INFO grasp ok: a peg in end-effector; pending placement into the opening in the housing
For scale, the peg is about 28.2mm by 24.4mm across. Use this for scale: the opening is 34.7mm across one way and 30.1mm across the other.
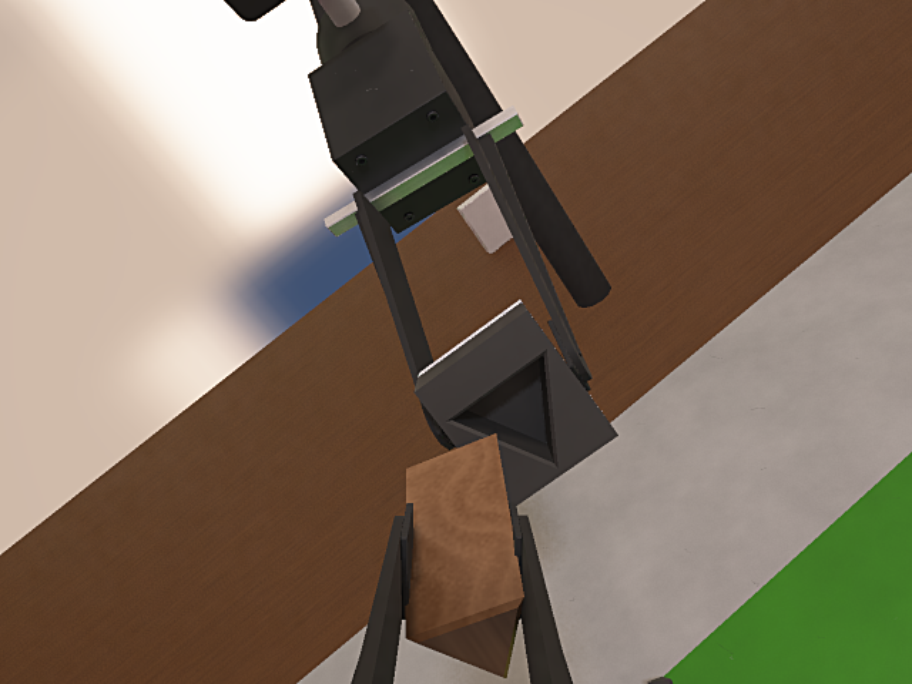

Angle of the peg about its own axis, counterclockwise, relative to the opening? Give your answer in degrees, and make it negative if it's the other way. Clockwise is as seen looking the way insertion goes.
-12

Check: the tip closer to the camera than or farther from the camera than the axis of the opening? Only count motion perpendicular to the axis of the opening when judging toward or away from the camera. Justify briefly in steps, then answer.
Tip at [462, 467], opening at [516, 414]
Gap along the axis ≈ 12.6 mm
Pushed straight in, it lands at [462, 453]
Its miss has a component of 32.7 px farther from the camera
Scale that way ≈ 3.12 px/mm
Offset = 32.7 / 3.12 = 10.5 mm
Answer: farther

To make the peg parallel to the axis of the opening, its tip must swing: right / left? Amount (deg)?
1° right

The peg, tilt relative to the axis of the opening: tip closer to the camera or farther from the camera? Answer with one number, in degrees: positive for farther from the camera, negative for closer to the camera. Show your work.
Tip at [462, 467]
50 mm back along its center line: [476, 612]
If it were straight, that would be at [461, 549]
The difference has a component of 72.4 px farther from the camera
At about 4.11 px/mm, that's 72.4 / 4.11 = 17.6 mm
Its rear end leans asin(17.6 / 50) = 21° that way, so its tip points closer to the camera
Answer: -21
